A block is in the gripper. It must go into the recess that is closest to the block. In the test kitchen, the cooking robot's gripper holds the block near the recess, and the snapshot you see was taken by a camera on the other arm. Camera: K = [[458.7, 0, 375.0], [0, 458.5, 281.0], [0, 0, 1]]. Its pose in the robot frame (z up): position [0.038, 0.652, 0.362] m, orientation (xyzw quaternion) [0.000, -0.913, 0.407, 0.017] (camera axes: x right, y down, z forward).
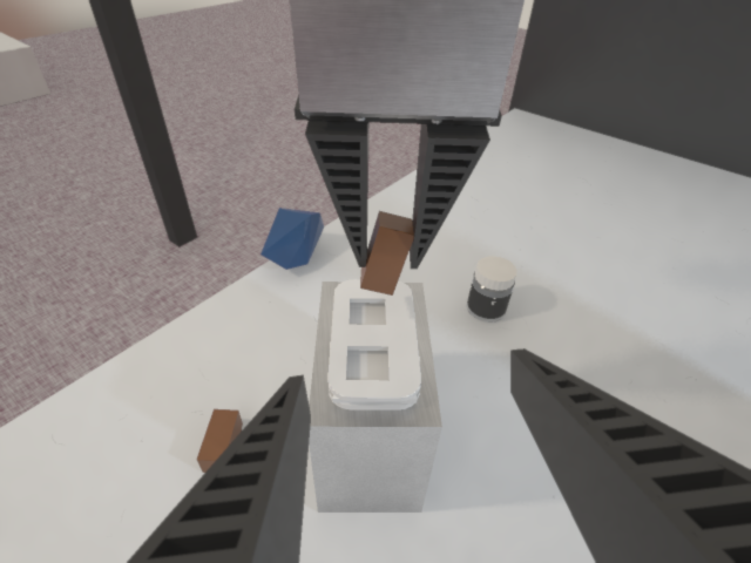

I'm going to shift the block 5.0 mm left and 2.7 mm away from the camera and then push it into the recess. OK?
Not yet. Tilt the block's upper end 14° left and 8° toward the camera, pivoting on its tip. Then make that move, and guide it straight in.
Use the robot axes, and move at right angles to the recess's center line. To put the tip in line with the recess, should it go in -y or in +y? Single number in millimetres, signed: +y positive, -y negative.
-2.8
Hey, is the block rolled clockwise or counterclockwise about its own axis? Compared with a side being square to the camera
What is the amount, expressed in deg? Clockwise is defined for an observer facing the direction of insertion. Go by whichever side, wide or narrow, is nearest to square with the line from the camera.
counterclockwise, 11°
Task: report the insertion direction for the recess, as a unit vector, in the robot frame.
[0.00, 0.00, -1.00]
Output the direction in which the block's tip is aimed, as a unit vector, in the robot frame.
[0.24, 0.13, -0.96]
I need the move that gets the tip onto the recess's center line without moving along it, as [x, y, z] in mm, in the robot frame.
[4.9, -2.8, 0.0]
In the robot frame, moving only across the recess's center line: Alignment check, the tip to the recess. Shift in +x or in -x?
+x
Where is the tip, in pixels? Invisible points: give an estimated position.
[376, 283]
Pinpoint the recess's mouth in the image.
[367, 311]
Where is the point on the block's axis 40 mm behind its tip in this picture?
[394, 229]
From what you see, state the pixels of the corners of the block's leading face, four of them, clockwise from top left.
[361, 271], [390, 277], [391, 295], [360, 288]
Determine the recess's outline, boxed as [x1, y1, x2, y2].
[348, 298, 386, 324]
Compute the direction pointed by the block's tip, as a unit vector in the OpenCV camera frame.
[-0.27, 0.80, 0.54]
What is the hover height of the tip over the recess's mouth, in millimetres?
28.9 mm
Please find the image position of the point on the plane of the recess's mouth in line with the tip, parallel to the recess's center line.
[374, 314]
